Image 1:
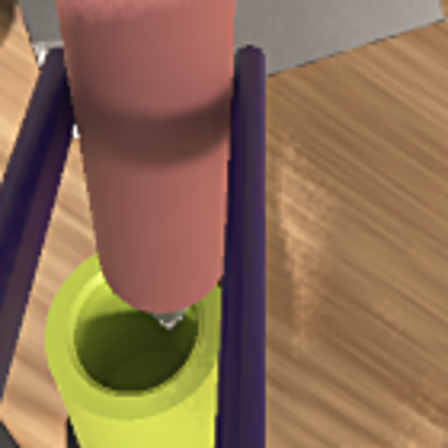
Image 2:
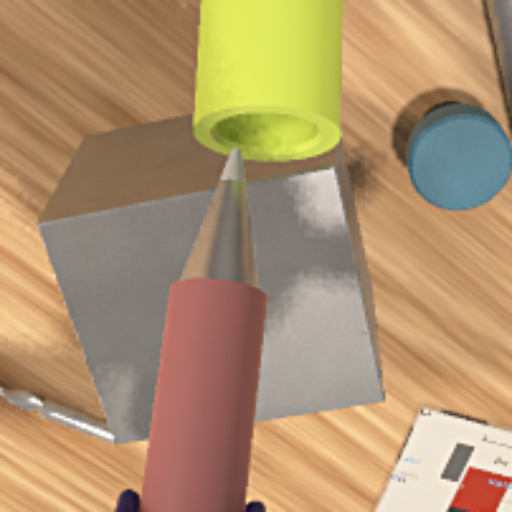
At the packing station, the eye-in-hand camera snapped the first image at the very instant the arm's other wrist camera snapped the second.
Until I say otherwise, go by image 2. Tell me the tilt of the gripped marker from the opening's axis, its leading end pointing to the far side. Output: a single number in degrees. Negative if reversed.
+4

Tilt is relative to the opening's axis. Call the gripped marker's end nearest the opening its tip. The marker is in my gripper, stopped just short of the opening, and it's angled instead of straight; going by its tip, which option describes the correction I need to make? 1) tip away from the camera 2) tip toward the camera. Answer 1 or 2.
2

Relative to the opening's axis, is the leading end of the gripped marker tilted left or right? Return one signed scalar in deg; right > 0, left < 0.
+4

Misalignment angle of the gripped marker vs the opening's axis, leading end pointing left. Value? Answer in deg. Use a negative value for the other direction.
-4

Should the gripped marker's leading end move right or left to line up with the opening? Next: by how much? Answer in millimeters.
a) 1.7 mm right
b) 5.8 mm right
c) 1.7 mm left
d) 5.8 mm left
b

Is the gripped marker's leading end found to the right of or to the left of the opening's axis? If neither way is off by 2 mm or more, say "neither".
Left

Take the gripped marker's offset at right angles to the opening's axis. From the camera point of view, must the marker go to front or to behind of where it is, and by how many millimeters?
To behind, 1.3 mm

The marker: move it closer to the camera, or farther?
Farther
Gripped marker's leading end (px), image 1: (169, 321)
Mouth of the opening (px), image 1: (135, 325)
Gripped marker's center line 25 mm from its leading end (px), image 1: (164, 259)
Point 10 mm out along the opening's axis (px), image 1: (128, 298)
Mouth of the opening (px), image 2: (266, 134)
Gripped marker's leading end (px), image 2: (236, 150)
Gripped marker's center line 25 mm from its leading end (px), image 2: (221, 271)
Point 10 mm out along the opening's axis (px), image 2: (265, 182)
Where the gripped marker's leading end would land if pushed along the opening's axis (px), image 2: (237, 131)
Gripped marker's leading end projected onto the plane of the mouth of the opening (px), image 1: (171, 332)

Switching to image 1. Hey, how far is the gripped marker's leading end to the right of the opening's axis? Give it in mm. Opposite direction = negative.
+5.2

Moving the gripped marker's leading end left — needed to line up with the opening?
Yes

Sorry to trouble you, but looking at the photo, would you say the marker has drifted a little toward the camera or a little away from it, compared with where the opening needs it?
toward

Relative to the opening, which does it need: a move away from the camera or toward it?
away
